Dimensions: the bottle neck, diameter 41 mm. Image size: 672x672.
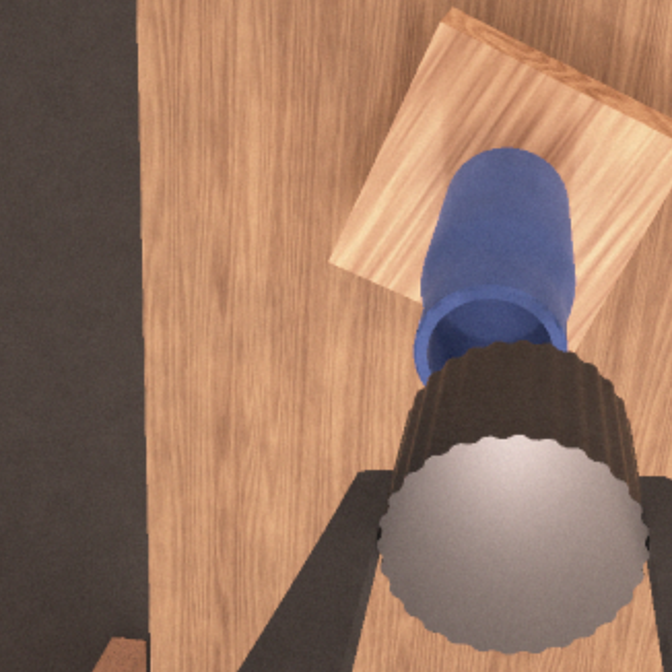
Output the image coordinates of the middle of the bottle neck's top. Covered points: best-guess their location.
(490, 356)
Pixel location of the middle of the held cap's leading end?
(518, 439)
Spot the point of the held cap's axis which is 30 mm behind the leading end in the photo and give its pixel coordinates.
(513, 542)
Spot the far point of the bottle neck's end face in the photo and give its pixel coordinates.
(486, 419)
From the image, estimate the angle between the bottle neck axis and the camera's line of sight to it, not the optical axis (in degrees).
31°
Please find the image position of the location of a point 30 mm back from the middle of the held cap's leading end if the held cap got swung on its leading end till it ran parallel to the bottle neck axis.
(513, 542)
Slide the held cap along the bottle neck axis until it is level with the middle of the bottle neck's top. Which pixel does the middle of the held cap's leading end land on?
(522, 335)
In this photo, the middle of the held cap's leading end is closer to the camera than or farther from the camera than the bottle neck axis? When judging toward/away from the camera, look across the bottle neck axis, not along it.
Closer
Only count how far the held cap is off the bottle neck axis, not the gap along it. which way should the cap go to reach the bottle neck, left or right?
left
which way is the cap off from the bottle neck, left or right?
right
